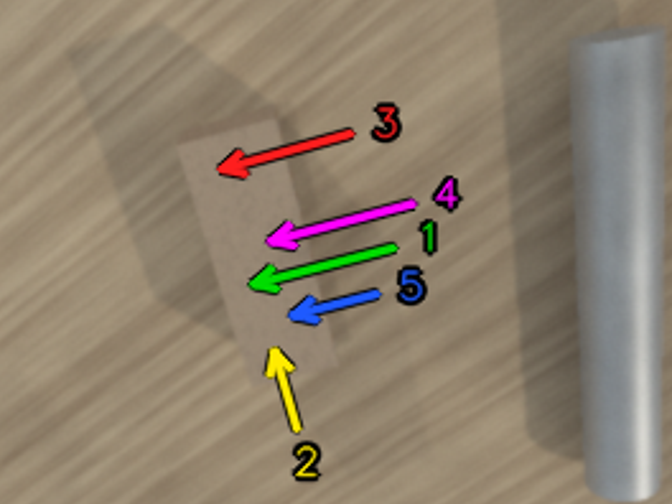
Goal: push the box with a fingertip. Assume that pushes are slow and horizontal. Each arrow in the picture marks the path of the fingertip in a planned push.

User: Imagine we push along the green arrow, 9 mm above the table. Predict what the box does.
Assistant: It slides, and turns clockwise by about 40° (seen from above).

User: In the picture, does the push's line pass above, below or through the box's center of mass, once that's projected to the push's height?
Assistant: Below it

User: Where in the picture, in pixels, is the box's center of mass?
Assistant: (262, 249)

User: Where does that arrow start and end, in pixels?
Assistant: From (393, 248) to (254, 284)
